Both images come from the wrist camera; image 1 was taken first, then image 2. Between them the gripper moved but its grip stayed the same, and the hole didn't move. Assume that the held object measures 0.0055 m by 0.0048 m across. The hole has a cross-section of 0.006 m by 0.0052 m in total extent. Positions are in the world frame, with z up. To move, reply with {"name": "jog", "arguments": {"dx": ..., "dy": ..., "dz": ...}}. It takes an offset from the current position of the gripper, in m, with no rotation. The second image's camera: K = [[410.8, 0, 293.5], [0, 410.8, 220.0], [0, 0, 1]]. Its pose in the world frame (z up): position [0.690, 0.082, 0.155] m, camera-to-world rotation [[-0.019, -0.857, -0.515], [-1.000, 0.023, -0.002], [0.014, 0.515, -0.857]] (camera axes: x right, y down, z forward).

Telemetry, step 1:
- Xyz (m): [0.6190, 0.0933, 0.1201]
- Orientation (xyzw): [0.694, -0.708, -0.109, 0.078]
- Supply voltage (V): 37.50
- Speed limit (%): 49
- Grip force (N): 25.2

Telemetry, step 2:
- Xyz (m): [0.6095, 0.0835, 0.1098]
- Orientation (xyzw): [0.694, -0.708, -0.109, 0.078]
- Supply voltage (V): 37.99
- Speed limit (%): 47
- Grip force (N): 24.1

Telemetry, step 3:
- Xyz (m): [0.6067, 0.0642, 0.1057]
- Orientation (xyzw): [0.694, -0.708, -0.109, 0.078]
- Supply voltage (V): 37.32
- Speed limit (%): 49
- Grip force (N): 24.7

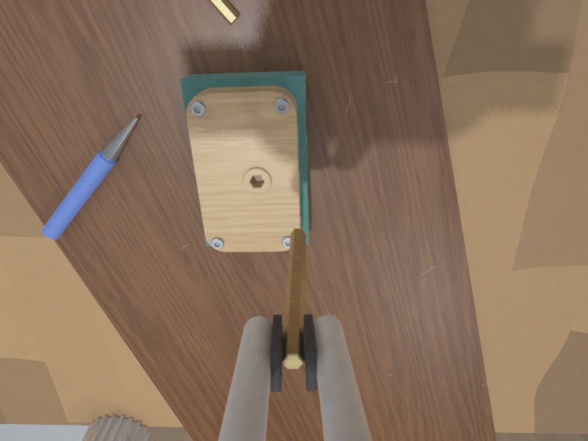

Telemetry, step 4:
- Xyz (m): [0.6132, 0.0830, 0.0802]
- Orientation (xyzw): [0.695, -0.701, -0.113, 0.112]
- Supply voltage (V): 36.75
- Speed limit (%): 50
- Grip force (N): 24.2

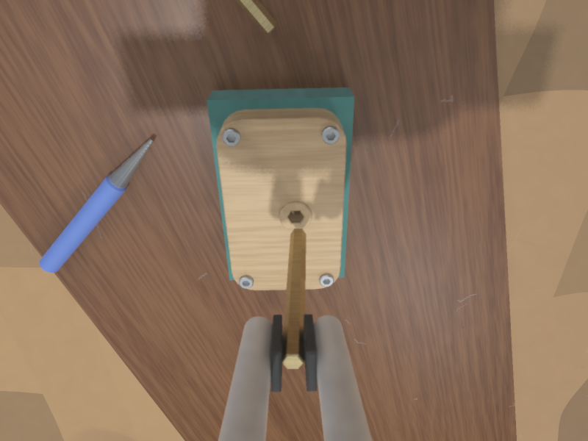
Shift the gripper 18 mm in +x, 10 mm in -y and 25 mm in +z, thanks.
{"name": "jog", "arguments": {"dx": 0.0180, "dy": -0.0100, "dz": 0.0250}}
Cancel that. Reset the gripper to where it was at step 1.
{"name": "jog", "arguments": {"dx": 0.0058, "dy": 0.0103, "dz": 0.0399}}
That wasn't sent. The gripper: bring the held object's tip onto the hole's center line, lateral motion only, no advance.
{"name": "jog", "arguments": {"dx": 0.0026, "dy": 0.0008, "dz": 0.0000}}
